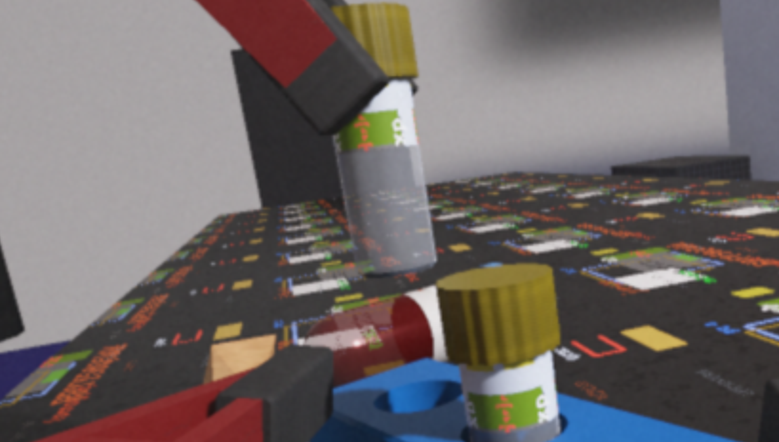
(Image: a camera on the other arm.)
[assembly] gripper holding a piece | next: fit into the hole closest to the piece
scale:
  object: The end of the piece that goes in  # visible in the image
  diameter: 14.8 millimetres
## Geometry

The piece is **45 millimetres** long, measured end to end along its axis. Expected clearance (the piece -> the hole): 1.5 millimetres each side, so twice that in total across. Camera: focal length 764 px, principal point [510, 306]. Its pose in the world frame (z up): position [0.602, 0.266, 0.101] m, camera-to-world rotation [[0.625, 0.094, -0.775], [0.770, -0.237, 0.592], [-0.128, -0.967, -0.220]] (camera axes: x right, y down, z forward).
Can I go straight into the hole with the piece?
Yes. It's lined up and straight, so slide it straight in.
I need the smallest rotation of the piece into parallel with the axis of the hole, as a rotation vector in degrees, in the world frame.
[0, 0, 0]
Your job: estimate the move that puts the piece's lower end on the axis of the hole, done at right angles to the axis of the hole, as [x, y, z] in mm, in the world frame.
[0.3, 0.1, 0.0]
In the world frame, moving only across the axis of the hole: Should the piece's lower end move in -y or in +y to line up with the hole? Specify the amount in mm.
0.1 mm +y
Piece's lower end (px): [397, 270]
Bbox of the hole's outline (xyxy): [373, 379, 465, 412]
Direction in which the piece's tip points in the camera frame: [0.13, 0.97, 0.22]
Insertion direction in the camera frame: [0.13, 0.97, 0.22]
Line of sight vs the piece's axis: 81°
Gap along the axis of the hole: 24.8 mm
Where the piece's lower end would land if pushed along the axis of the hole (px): [418, 395]
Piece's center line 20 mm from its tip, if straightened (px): [379, 161]
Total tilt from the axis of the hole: 0°
